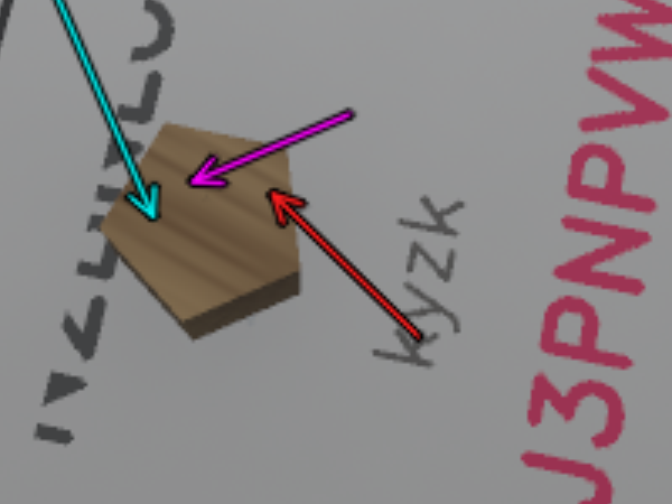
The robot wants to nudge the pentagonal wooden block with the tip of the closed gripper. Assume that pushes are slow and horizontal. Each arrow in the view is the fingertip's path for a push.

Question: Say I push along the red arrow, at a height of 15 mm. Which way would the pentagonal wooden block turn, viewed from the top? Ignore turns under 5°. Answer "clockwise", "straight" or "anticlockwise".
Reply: anticlockwise
